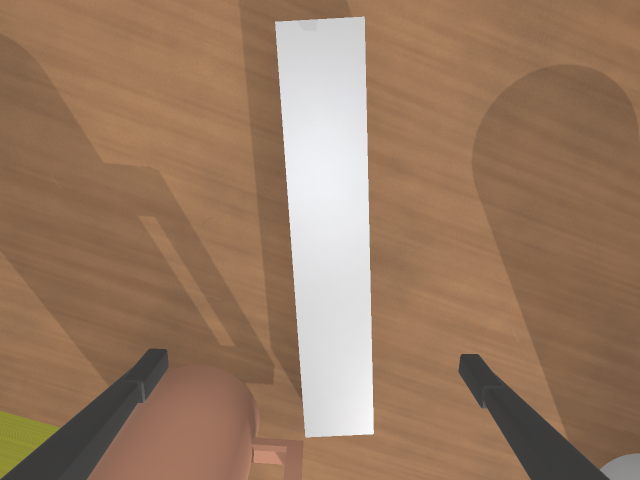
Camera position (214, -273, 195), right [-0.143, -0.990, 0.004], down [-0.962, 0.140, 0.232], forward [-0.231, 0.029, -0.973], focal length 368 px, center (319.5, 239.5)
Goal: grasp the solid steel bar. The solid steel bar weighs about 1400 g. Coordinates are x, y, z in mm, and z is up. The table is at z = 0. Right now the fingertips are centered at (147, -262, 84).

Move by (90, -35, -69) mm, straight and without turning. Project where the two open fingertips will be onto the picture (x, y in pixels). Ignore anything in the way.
(256, 90) and (468, 95)

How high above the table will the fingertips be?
16 mm

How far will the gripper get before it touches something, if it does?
All the way
